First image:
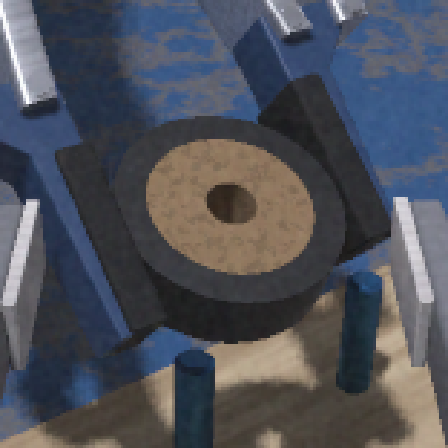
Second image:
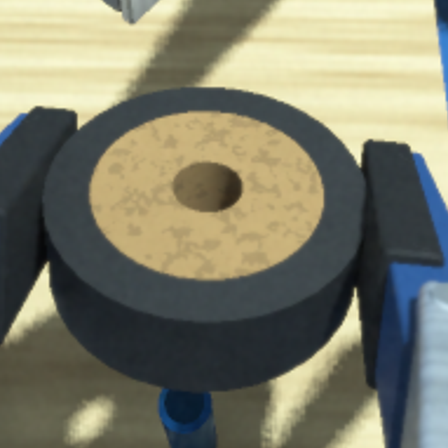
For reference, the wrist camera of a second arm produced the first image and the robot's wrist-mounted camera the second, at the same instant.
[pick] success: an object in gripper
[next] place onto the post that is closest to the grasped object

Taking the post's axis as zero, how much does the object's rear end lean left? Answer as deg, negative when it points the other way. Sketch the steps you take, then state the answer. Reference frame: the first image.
Lower end at (215,248)
10 mm back along its center line: (227,216)
If it were straight, that would be at (217,203)
The difference has a component of 10.1 px right
At about 5.43 px/mm, that's 10.1 / 5.43 = 1.9 mm
Its rear end leans asin(1.9 / 10) = 11° that way, so its lower end points left
=> -11
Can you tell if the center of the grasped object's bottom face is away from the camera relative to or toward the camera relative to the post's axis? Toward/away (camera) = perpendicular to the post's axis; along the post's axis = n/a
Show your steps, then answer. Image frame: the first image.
The first image: lower end at (215,248), post at (194,357)
The second image: lower end at (204,257), post at (184,402)
Let g be the gap along the axis, d the offset away from the first image's camera, and s the offset to the right in the first image
s ≈ 3.6 mm
In the first image it looks 20.6 mm out along the axis: 0.78 g + 0.63 d - 0.01 s = 20.6
In the second image it looks 7.3 mm across the axis (right is positive): -0.83 d - 0.56 s = 7.3
Solving: g = 35.5 mm, d = -11.2 mm
=> Toward
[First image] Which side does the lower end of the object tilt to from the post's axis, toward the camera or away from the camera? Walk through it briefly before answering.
If it were straight, the object would be seen about 57° from end-on
It's seen about 39° from end-on
Its rear end leans 57 - 39 = 18° toward the camera, so its lower end points away from the camera
=> Away
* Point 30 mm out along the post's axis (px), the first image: (197,240)
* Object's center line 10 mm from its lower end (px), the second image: (206,206)
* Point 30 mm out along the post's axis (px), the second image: (172,349)
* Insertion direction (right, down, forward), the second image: [0.00, 0.60, 0.80]
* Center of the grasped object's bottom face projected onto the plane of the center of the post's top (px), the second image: (212,333)
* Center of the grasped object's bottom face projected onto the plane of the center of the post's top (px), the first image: (211,392)
